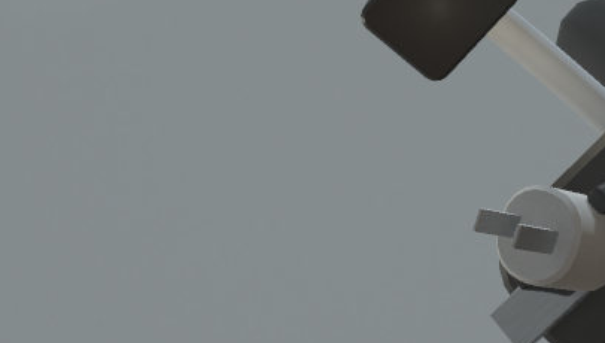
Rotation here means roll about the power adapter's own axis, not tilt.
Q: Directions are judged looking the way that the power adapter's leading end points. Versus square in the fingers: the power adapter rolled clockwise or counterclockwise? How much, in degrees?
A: Clockwise, 30 degrees

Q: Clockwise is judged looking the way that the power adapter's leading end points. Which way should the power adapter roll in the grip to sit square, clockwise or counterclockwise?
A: Counterclockwise
